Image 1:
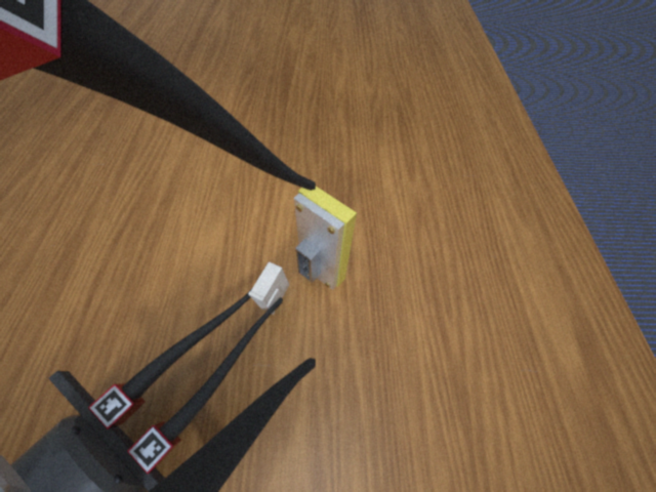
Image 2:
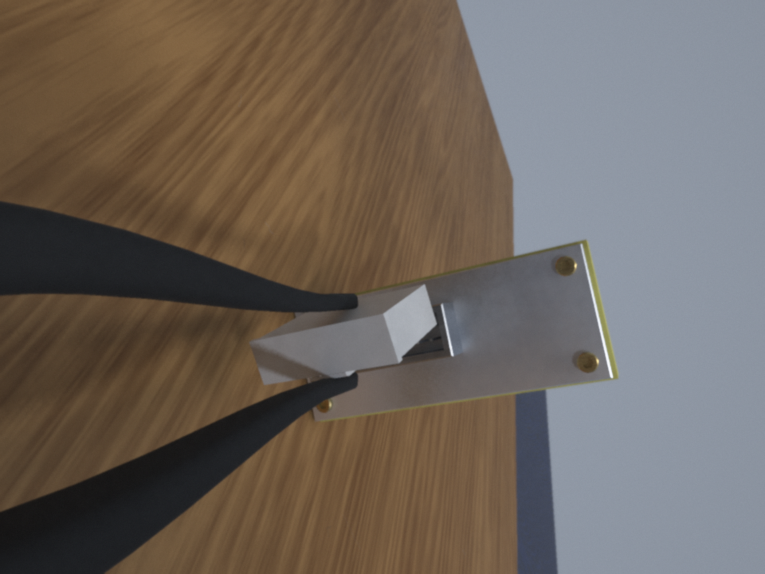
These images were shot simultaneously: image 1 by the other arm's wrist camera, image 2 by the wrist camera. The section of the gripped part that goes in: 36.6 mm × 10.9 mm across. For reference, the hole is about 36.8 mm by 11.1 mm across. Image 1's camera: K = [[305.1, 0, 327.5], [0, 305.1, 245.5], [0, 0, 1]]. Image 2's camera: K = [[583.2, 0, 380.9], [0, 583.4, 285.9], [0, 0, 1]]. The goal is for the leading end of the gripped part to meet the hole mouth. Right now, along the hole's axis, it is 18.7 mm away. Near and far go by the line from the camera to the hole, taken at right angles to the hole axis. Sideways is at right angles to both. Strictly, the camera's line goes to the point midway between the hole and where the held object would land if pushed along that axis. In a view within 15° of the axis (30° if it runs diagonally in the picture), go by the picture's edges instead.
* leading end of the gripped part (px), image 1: (280, 273)
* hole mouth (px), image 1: (303, 266)
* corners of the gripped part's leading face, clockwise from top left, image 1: (269, 261), (281, 267), (289, 284), (278, 279)
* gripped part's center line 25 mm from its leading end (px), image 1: (263, 302)
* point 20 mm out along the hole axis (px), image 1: (286, 283)
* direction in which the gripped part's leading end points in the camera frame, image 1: [0.44, -0.81, 0.38]
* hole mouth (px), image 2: (382, 342)
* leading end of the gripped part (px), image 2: (370, 316)
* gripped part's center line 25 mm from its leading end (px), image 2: (324, 348)
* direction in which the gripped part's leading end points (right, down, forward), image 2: [0.42, -0.25, 0.87]
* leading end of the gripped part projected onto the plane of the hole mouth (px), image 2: (394, 313)
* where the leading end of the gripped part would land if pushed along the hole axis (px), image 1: (296, 257)
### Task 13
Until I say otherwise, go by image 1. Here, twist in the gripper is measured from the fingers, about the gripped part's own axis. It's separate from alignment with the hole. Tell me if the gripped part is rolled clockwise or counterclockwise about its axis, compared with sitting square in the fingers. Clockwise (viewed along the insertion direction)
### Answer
counterclockwise
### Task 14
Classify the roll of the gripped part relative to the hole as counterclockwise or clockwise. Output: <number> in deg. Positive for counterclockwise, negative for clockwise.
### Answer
0
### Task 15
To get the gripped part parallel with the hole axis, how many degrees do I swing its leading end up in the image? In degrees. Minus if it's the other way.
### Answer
-15
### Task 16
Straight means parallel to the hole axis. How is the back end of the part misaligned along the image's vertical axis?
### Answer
Tilted down
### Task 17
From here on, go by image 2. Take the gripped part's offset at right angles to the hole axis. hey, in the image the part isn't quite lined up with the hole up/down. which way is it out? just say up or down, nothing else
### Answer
up
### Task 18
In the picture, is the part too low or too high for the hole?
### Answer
It's too high in the picture.
